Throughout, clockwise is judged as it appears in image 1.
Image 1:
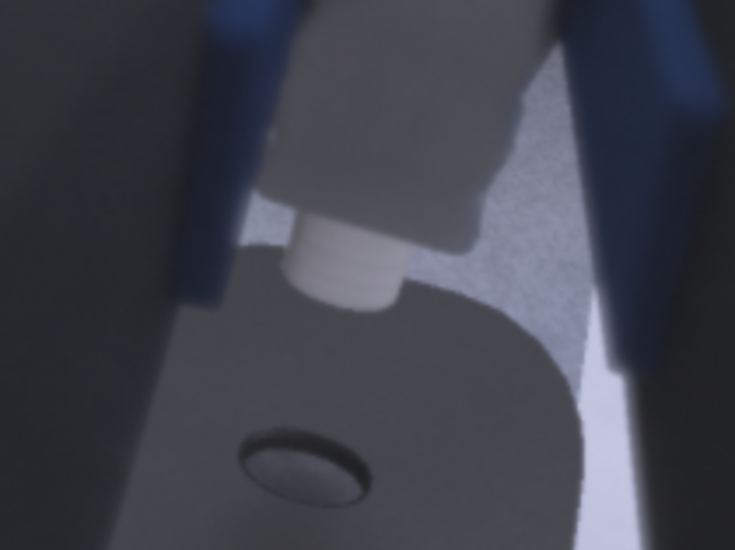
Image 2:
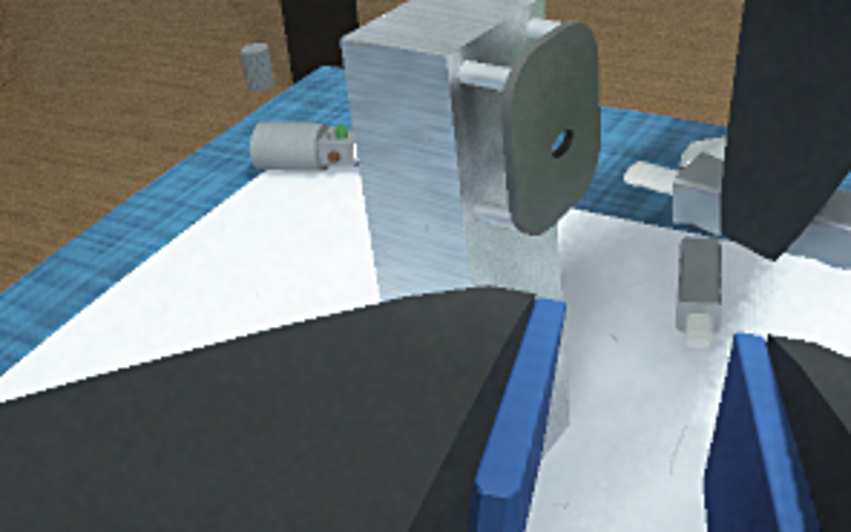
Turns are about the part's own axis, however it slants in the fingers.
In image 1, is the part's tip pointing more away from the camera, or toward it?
away
